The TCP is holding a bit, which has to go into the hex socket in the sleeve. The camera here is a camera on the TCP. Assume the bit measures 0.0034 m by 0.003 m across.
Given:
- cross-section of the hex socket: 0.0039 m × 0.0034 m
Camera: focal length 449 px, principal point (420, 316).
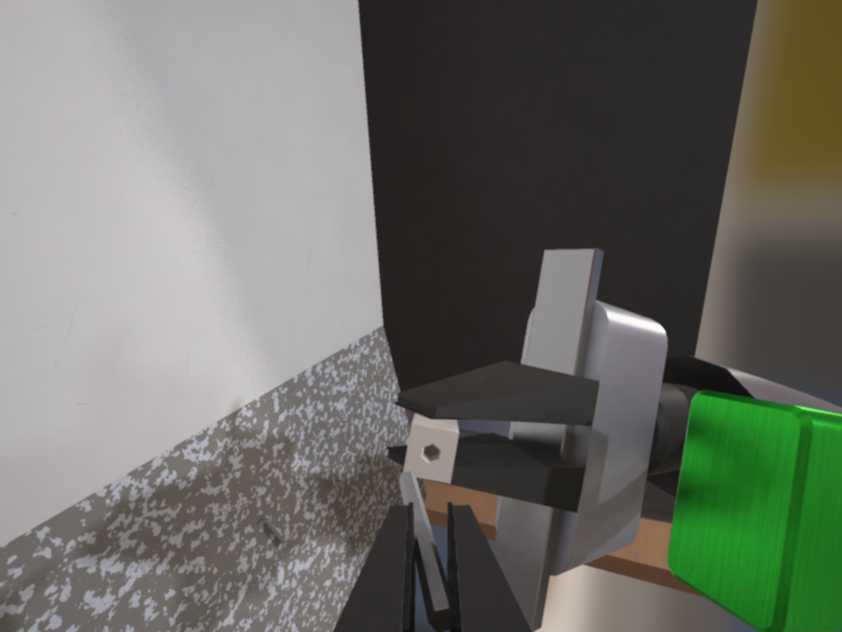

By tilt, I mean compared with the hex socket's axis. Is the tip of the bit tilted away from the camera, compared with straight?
No
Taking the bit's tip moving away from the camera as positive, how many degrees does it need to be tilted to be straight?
3°
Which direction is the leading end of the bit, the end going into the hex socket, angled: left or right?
left
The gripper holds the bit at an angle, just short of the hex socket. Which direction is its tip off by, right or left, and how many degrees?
Left, 11 degrees
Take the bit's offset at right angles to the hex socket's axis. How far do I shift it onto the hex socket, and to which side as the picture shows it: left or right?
4 mm to the right
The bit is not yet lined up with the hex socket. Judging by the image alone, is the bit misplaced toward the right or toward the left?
Toward the left
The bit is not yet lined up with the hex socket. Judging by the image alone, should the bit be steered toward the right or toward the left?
Toward the right
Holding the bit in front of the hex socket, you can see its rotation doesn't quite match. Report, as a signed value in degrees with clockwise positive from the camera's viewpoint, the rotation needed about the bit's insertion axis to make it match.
-13 degrees
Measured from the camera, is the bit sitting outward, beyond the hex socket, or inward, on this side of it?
Outward
